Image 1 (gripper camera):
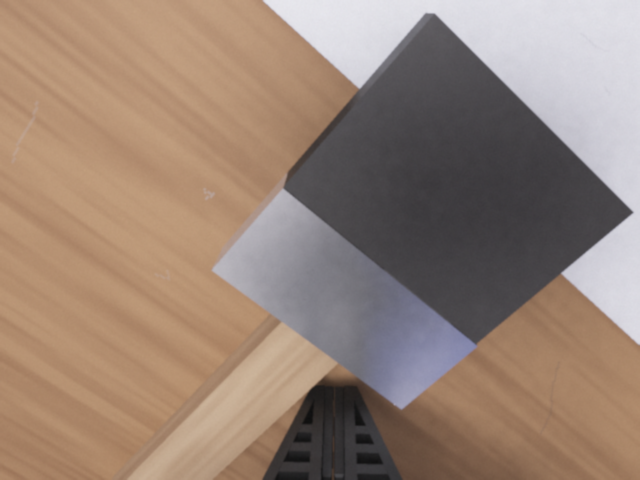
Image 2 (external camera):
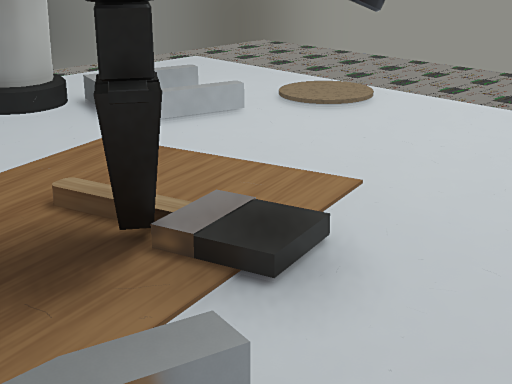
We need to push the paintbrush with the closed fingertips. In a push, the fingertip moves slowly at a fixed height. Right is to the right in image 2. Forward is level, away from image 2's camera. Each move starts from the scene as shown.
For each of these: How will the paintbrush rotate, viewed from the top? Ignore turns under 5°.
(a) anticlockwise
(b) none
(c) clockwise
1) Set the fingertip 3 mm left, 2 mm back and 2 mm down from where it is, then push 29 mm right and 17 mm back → a
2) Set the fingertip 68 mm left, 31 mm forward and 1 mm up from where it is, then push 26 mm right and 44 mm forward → c
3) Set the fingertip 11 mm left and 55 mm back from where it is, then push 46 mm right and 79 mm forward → c
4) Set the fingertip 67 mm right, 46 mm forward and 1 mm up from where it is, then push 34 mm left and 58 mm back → c
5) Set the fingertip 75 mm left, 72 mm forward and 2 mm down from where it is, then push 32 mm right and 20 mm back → b
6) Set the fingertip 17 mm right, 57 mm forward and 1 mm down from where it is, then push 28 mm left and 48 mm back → a
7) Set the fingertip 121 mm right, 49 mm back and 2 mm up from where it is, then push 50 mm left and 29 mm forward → b
